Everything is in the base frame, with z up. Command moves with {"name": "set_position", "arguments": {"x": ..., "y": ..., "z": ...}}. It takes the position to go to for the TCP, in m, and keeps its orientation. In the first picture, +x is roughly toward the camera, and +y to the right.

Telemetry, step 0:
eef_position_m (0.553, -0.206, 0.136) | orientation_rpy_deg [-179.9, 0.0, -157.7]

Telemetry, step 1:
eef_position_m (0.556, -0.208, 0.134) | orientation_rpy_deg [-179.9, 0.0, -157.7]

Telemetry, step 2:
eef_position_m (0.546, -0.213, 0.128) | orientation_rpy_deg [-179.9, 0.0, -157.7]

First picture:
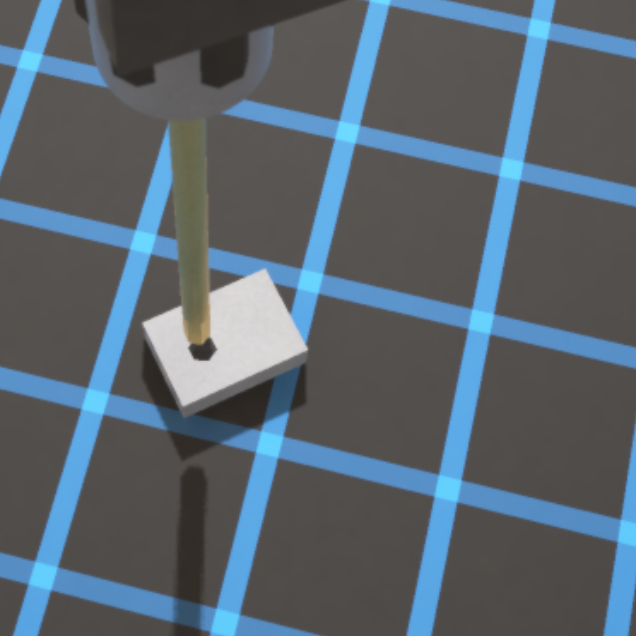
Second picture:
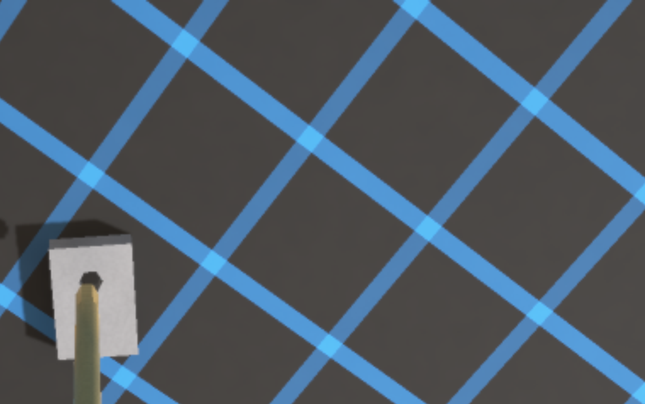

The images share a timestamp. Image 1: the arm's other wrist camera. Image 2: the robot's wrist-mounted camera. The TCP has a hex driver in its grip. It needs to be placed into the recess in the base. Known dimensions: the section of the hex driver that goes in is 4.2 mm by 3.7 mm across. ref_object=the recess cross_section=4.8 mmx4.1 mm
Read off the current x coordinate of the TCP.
0.546
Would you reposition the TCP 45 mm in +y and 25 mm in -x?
{"name": "set_position", "arguments": {"x": 0.521, "y": -0.168, "z": 0.128}}
